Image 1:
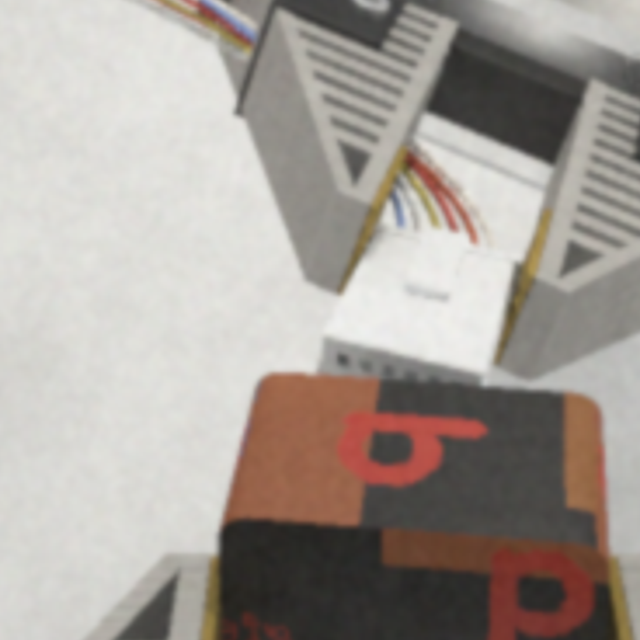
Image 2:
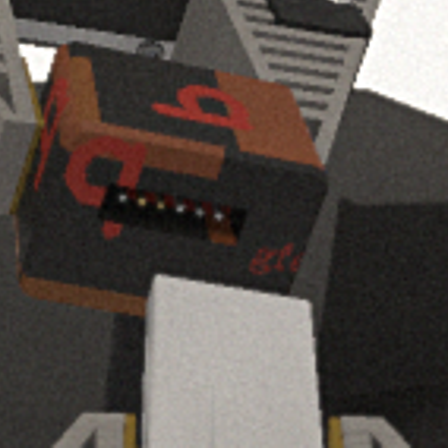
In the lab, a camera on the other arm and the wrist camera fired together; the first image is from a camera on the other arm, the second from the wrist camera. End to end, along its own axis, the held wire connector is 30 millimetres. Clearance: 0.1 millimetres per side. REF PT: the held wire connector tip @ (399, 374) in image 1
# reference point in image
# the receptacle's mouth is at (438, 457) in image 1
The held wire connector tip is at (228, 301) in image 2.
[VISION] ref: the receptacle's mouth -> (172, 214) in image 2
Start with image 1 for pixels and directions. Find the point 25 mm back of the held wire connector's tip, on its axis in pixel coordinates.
(437, 275)
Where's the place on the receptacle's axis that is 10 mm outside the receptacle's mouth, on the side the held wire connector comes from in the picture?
(444, 388)
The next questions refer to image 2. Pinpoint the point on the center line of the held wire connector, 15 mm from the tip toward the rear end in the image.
(231, 419)
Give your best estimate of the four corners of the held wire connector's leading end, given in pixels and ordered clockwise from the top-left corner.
(155, 272), (310, 299), (300, 330), (146, 303)
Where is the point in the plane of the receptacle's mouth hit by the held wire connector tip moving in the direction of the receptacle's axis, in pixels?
(208, 229)
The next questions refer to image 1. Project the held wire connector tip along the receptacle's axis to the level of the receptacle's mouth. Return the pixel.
(388, 462)
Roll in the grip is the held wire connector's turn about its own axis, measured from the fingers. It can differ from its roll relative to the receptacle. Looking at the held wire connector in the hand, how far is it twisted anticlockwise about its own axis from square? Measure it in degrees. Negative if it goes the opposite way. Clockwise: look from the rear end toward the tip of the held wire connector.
-12
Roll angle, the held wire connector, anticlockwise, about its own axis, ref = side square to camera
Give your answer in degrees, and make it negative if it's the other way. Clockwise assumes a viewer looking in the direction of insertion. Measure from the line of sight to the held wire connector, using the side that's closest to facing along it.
-11
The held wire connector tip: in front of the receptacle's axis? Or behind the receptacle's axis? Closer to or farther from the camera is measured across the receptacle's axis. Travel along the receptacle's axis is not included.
Behind
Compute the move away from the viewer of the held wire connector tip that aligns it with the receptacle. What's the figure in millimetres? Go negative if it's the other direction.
-1
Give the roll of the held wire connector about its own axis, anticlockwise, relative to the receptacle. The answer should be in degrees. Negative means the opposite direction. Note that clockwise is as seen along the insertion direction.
+6
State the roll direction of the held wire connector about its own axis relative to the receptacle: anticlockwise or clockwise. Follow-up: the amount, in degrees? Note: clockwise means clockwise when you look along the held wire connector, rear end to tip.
Anticlockwise, 6°
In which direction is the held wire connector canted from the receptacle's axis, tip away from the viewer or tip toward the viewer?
Toward
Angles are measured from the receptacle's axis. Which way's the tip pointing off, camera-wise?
Toward the camera.
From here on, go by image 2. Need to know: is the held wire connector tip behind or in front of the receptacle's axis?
Behind
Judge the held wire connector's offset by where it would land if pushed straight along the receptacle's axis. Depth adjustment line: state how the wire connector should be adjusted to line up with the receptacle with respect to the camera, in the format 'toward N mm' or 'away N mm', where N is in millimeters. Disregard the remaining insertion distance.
toward 3 mm
